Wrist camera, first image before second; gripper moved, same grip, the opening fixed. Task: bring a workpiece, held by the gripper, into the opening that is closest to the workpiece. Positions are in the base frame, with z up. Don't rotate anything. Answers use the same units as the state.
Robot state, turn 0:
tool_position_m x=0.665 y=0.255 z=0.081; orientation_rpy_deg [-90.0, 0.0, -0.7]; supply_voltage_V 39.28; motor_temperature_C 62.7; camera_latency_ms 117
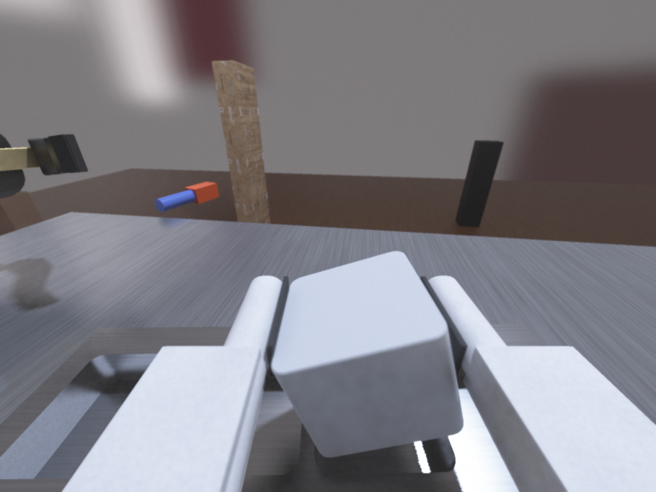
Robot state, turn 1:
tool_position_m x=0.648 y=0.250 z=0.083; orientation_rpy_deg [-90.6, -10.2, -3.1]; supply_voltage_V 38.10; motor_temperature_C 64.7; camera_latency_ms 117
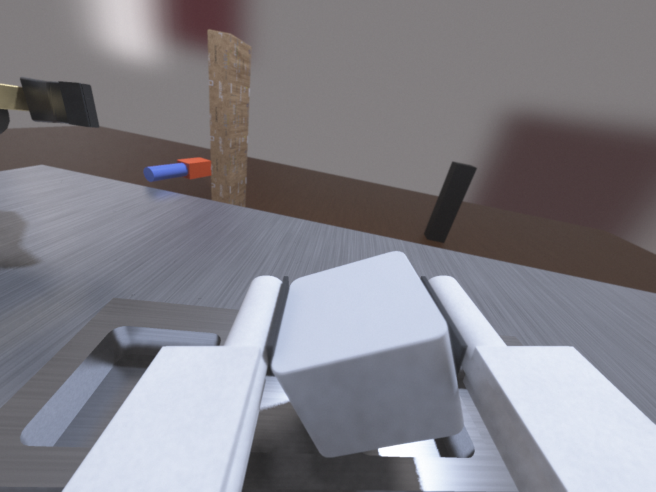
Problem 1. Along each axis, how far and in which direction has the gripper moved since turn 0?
x=-0.017 y=-0.005 z=0.002

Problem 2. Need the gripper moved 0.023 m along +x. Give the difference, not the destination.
x=0.023 y=0.000 z=0.000
